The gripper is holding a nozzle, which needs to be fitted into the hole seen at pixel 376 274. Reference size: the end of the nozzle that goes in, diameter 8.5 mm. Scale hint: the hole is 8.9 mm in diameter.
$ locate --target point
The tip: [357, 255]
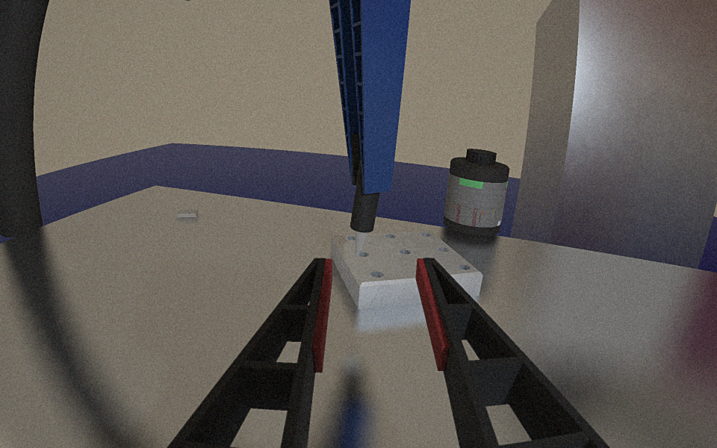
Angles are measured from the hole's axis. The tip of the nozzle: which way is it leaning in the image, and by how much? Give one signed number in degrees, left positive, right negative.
5°

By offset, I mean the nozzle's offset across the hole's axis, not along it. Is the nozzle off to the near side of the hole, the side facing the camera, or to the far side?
near

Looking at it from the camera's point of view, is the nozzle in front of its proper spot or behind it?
front

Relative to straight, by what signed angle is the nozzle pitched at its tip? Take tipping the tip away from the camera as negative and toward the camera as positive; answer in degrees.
+4°
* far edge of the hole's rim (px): [376, 271]
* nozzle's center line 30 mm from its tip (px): [364, 208]
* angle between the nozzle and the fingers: 12°
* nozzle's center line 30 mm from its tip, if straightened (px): [360, 208]
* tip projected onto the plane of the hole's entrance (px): [355, 282]
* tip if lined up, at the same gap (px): [378, 248]
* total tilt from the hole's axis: 7°
